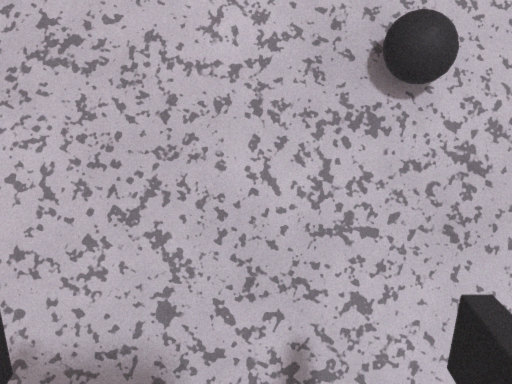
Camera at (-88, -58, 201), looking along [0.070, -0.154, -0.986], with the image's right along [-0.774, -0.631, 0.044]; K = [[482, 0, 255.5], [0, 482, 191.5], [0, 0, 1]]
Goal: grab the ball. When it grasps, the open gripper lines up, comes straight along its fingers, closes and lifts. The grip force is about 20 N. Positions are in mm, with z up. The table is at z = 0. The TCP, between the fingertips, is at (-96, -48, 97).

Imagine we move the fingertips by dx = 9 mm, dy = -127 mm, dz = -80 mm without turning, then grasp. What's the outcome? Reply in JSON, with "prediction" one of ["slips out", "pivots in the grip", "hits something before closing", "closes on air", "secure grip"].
{"prediction": "secure grip"}
